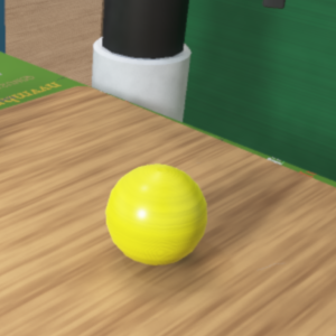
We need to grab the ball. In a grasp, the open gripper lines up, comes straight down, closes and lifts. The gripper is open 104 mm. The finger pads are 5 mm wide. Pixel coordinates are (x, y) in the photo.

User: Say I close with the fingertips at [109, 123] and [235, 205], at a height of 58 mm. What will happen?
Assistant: The fingers miss it, and close on air.
